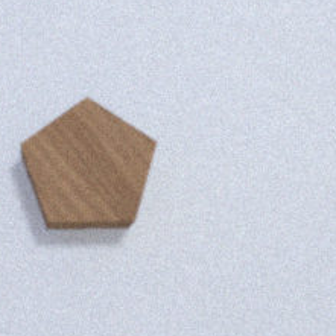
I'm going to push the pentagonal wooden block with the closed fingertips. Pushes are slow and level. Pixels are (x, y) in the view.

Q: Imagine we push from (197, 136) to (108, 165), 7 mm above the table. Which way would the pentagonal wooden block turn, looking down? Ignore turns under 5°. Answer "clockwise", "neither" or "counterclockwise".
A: neither
